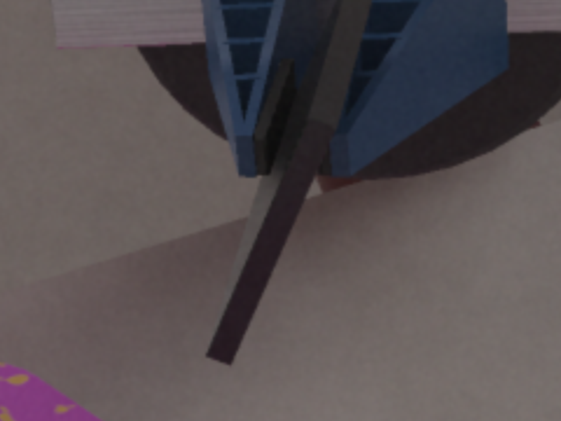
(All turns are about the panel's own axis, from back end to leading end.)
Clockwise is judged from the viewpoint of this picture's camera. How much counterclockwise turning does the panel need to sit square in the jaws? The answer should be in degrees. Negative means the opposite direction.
+24
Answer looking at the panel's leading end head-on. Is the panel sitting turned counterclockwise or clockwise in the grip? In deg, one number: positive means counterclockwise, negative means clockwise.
-24
